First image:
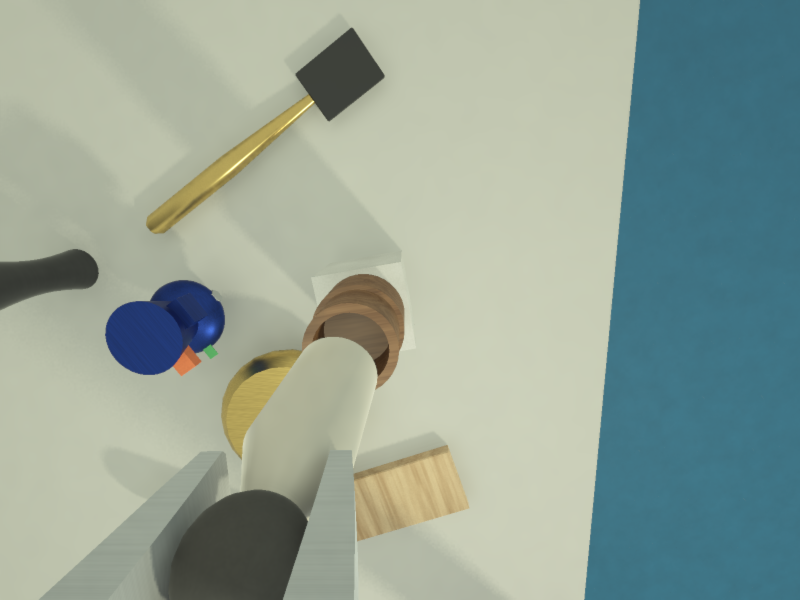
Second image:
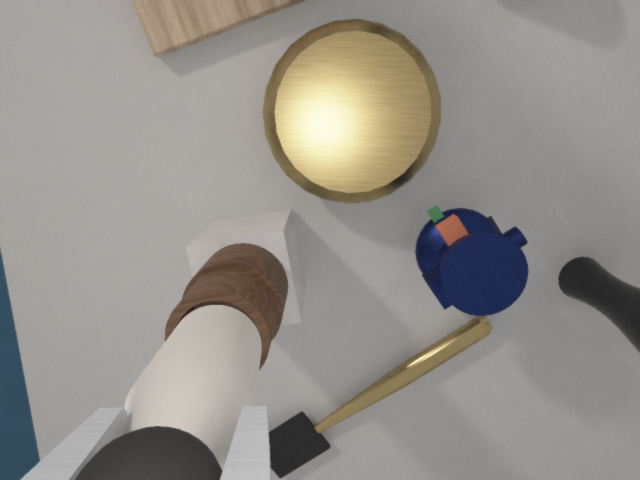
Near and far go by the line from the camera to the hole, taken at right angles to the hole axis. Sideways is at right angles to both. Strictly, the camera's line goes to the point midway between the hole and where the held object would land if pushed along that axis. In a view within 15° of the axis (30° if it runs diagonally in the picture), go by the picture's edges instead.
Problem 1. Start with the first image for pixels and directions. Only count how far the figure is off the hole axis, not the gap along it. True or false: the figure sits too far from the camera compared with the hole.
True

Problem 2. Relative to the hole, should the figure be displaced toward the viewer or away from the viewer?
Toward the viewer

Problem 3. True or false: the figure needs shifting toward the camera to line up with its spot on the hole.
True

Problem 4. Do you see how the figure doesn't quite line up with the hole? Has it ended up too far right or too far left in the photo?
It's ended up too far left.

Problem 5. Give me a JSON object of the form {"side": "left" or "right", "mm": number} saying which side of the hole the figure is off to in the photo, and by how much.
{"side": "left", "mm": 1.4}

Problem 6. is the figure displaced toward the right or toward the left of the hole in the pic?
toward the left

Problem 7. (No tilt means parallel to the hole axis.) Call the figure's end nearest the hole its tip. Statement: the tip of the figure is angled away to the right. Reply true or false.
true

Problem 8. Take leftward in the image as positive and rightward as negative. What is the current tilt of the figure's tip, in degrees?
-1.7°

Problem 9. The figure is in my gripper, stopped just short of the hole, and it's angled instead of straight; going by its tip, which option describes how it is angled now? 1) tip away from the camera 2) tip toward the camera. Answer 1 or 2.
2

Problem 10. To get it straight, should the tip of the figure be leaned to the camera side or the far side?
Lean it 7.3° to the far side.

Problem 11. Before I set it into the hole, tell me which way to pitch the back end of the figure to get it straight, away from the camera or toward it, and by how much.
Toward the camera by 7.3°
